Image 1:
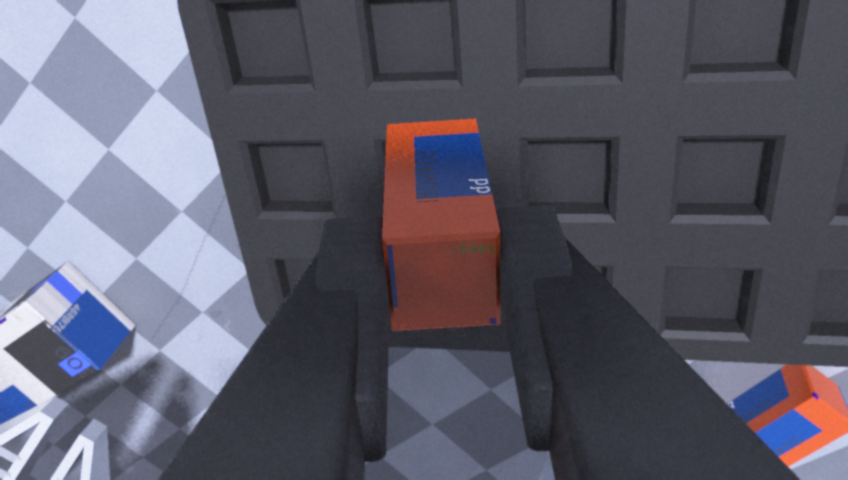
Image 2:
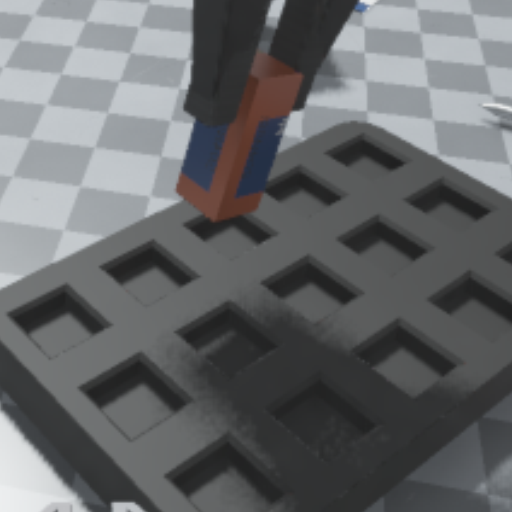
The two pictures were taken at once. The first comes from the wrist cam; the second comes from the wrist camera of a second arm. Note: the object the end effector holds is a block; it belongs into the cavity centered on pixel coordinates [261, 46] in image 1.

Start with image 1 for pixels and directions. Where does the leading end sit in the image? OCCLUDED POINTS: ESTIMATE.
[433, 160]
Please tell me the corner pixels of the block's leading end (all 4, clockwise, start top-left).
[390, 126], [472, 120], [474, 192], [397, 197]
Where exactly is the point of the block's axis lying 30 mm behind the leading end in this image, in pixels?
[441, 253]
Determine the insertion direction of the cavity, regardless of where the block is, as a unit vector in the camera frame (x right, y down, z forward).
[0.17, -0.53, 0.83]
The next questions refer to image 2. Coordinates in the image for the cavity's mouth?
[58, 319]
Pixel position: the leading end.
[215, 202]
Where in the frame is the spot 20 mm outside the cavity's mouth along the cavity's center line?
[58, 263]
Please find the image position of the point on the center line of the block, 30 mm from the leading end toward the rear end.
[248, 95]
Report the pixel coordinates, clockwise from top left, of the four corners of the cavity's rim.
[12, 314], [65, 287], [106, 324], [51, 354]
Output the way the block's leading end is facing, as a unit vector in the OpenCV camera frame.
[-0.17, 0.81, 0.56]
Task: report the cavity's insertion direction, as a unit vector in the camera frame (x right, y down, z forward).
[0.00, 0.75, 0.66]
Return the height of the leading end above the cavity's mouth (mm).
28.3 mm
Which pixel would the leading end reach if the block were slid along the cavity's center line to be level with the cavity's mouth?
[203, 284]
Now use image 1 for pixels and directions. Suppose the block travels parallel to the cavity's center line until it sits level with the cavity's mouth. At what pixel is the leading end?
[456, 99]
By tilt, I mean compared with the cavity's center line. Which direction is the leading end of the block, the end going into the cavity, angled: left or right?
left
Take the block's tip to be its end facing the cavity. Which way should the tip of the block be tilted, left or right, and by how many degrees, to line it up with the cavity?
Right, 11 degrees
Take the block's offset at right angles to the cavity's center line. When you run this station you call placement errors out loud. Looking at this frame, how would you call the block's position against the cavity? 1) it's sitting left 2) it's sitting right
2
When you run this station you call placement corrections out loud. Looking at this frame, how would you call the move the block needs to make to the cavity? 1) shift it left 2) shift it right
1
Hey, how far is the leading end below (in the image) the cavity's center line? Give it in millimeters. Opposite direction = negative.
8.9
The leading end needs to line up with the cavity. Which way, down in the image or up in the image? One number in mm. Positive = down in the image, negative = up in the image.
-8.9
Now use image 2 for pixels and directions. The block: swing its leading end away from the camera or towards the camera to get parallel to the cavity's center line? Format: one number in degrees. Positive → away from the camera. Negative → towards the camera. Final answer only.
8
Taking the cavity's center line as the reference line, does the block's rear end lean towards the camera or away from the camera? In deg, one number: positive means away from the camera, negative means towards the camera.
8
